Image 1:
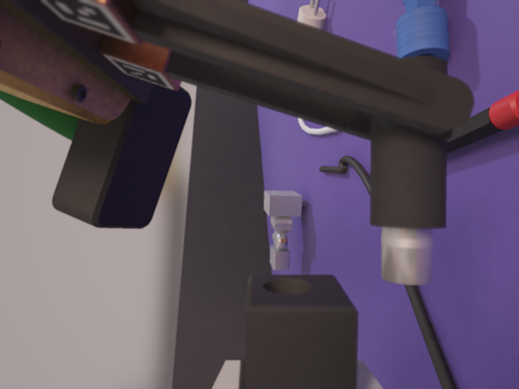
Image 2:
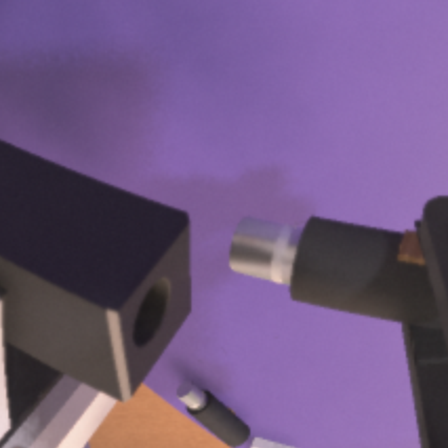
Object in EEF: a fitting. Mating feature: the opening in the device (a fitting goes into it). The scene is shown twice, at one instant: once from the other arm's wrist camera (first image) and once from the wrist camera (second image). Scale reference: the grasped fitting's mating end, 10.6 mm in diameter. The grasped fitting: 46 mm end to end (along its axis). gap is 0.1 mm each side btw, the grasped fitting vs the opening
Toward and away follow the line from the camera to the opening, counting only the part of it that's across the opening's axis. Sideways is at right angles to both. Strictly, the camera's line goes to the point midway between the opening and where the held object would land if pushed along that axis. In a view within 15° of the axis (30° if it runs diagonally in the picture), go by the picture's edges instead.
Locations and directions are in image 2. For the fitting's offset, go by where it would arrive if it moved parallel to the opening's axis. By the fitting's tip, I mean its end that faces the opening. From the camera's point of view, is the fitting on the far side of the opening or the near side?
The far side
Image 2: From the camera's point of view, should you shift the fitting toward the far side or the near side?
The near side
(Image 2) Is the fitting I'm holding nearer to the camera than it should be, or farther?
It's farther than it should be.
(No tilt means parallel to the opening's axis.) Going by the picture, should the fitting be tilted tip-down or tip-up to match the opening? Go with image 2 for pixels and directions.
tip-up
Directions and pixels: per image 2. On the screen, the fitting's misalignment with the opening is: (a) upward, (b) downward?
(a) upward
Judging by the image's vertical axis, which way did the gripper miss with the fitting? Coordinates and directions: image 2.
Up
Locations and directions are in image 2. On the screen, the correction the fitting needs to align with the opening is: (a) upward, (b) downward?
(b) downward
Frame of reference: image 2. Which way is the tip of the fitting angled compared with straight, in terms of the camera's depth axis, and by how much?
Away from the camera, 3°
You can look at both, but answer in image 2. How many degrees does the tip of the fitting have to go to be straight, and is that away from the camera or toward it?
3°, toward the camera
